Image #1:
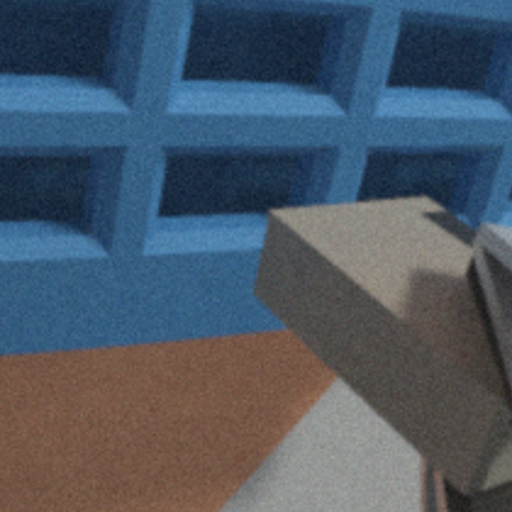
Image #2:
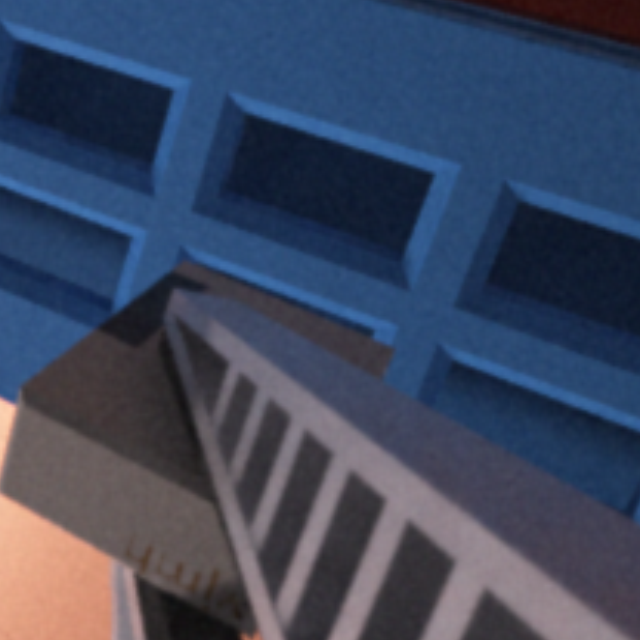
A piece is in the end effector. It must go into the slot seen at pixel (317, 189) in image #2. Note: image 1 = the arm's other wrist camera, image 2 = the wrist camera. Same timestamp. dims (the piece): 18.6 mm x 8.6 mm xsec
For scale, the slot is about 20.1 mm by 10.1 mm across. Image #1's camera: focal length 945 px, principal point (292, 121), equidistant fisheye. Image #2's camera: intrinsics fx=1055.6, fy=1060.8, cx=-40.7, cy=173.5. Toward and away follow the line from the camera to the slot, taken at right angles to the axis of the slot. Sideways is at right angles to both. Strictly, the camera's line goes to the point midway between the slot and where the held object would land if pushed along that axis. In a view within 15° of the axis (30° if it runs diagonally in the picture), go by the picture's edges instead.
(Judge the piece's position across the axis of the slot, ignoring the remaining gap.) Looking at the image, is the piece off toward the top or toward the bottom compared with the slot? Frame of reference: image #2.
It's off toward the bottom of the image.
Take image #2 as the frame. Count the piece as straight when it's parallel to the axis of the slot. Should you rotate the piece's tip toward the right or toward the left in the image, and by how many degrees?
Toward the left, 4.4°
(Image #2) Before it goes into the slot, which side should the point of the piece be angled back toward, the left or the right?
It should be angled back toward the left.
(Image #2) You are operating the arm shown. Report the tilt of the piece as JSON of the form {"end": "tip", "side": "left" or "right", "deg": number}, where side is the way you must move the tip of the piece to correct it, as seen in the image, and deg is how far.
{"end": "tip", "side": "left", "deg": 4.4}
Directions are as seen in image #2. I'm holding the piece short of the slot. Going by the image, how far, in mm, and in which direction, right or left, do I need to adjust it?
1 mm, left
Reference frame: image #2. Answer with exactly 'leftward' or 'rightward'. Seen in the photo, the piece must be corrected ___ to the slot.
leftward
